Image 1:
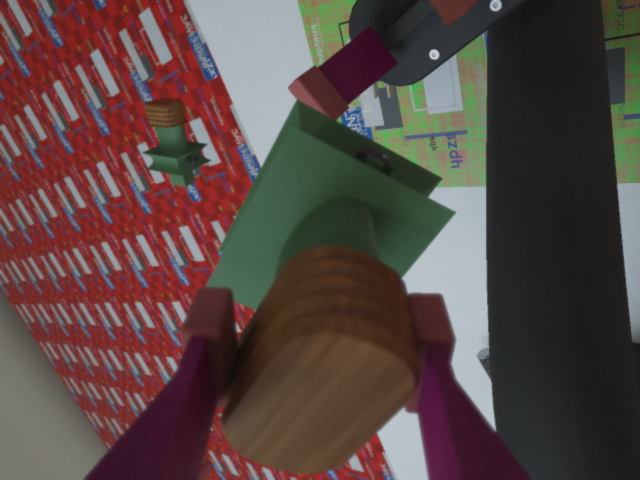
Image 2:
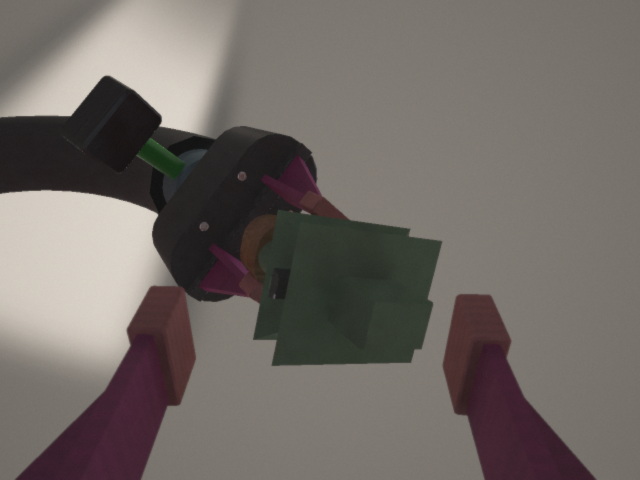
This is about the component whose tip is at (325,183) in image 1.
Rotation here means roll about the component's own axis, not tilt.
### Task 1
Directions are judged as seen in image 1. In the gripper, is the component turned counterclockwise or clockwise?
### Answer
Clockwise

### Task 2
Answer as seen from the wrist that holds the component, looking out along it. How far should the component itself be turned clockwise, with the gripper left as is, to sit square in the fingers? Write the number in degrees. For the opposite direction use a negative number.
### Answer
-28

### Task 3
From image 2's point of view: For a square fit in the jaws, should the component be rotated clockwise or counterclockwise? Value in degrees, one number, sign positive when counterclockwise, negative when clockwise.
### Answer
-28
